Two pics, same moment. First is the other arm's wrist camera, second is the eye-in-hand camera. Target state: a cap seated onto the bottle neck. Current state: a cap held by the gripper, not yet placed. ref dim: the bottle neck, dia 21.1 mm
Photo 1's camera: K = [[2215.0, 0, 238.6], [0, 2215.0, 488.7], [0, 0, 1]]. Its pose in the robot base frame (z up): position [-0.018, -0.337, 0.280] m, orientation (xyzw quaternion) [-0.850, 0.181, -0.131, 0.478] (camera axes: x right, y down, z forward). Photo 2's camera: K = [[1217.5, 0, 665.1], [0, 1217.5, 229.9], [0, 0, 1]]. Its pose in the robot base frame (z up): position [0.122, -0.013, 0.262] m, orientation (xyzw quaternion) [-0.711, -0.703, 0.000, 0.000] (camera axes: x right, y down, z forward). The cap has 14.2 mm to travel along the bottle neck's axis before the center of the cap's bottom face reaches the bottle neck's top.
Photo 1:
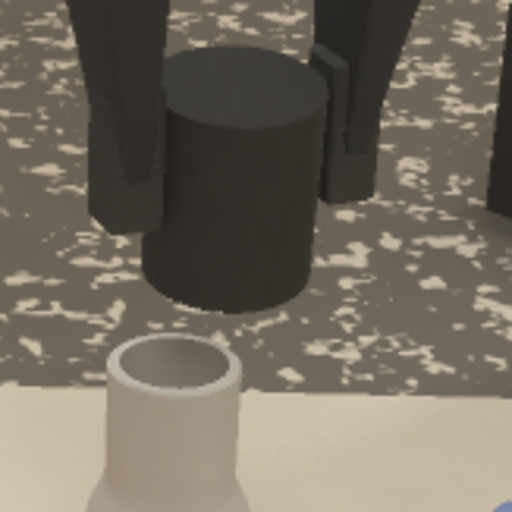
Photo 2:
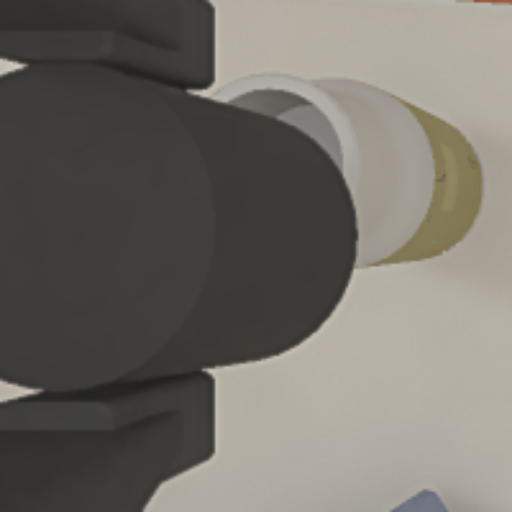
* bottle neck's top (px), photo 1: [174, 362]
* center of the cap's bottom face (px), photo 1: [225, 268]
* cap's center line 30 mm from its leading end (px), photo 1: [237, 94]
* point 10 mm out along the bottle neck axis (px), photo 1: [176, 304]
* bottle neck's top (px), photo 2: [269, 162]
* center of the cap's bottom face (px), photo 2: [238, 237]
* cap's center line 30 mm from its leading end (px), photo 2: [68, 226]
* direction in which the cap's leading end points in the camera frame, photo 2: [0.11, 0.04, 0.99]
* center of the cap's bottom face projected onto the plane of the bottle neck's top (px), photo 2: [280, 236]
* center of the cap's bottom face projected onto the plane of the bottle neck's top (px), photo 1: [221, 350]

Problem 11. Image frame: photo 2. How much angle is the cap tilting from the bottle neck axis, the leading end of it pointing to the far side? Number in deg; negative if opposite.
-6

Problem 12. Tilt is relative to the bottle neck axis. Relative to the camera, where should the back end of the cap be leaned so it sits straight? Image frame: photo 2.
Toward the camera

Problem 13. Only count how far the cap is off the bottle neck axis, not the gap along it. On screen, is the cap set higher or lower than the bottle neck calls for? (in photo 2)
lower

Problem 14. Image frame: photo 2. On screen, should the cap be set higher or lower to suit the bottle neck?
higher

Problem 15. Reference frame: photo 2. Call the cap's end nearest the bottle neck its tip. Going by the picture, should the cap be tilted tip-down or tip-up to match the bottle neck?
tip-up

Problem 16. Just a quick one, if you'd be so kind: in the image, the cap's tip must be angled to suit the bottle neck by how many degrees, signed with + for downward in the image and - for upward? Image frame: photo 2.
-2°

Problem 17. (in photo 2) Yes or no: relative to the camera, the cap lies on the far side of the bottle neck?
No

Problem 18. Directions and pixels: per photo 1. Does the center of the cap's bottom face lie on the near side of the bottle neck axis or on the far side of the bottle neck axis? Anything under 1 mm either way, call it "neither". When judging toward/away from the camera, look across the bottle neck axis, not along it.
far side

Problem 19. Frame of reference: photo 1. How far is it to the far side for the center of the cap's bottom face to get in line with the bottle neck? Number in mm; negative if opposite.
-4.9
